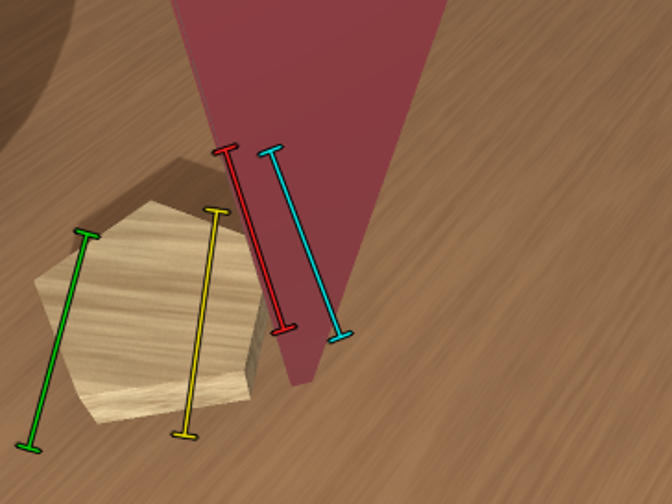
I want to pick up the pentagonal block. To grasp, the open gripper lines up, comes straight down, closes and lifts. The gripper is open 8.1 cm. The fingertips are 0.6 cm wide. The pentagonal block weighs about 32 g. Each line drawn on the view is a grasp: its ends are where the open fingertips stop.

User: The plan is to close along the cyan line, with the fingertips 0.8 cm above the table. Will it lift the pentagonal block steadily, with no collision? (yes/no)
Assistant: no
